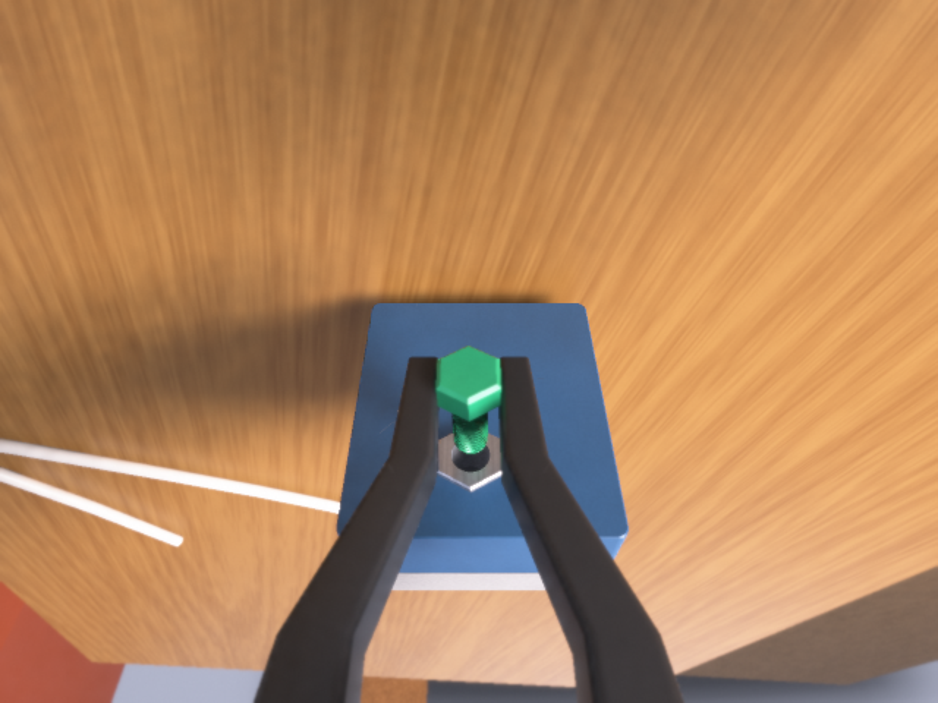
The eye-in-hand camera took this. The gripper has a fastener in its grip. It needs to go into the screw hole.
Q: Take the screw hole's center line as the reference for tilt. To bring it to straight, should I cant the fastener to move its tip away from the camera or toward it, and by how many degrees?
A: Tip toward the camera, 3°

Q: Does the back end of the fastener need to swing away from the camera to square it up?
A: Yes
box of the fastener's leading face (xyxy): [454, 424, 487, 453]
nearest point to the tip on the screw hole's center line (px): (470, 443)
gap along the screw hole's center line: 5.1 mm
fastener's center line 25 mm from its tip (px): (468, 376)
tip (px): (470, 439)
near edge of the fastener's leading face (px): (470, 453)
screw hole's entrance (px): (470, 454)
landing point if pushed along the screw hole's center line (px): (470, 450)
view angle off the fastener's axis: 29°
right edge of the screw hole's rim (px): (490, 454)
